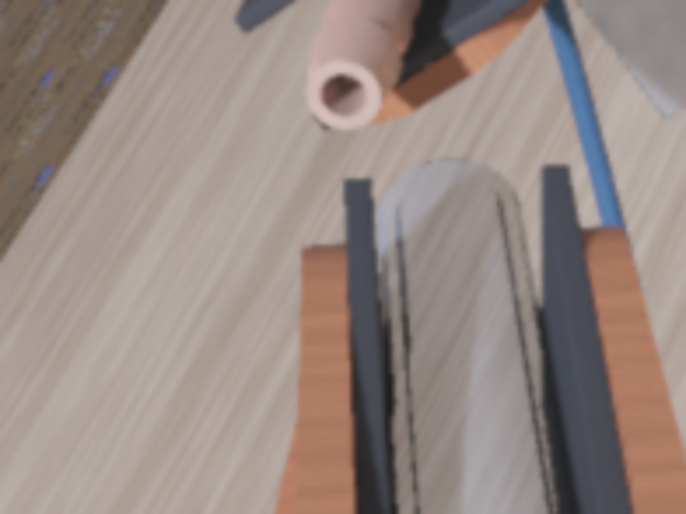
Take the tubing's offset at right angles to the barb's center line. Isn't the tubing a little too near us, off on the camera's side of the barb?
No

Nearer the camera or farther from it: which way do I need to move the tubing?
Nearer the camera.

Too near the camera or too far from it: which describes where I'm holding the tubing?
Too far from it.

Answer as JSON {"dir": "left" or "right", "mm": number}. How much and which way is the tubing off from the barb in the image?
{"dir": "right", "mm": 8.9}

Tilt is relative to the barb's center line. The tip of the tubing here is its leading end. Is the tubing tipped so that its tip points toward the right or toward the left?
Its tip points toward the left.

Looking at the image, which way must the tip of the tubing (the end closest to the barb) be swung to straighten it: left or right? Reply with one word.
right
